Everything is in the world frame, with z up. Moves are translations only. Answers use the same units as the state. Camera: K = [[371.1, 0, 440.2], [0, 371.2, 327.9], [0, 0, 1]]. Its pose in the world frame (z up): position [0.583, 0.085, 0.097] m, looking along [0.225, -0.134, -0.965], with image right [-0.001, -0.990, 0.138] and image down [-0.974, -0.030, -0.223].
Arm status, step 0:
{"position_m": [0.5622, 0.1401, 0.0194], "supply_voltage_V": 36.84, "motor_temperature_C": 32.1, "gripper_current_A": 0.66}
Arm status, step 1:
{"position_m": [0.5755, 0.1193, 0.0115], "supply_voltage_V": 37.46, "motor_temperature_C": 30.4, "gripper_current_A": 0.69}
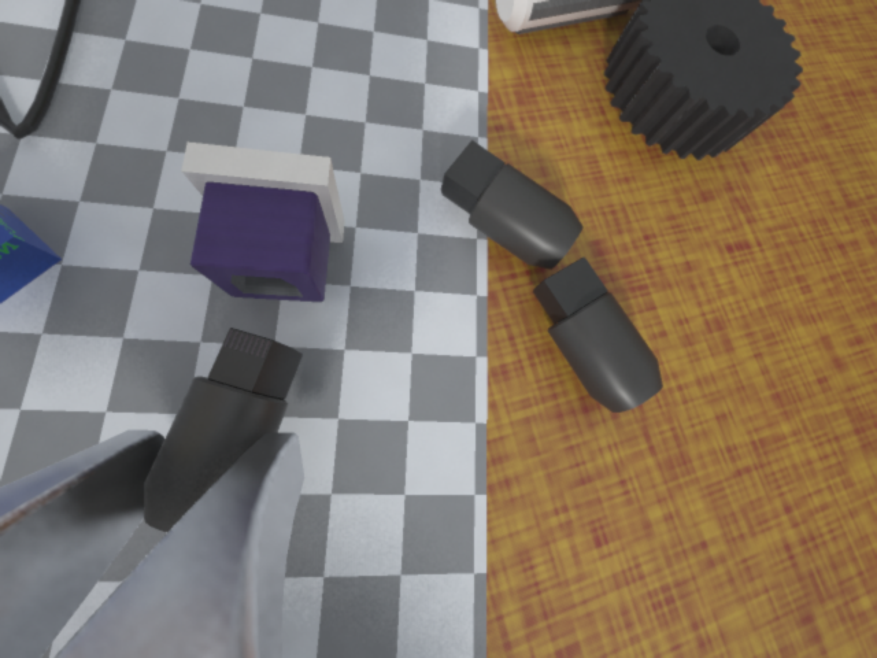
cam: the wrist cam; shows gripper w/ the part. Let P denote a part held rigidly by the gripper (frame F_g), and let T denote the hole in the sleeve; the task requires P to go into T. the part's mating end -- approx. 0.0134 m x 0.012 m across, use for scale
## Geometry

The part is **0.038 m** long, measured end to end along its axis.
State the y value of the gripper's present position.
0.1193
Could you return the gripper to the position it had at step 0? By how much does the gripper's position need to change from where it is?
[-0.0133, 0.0208, 0.0079]
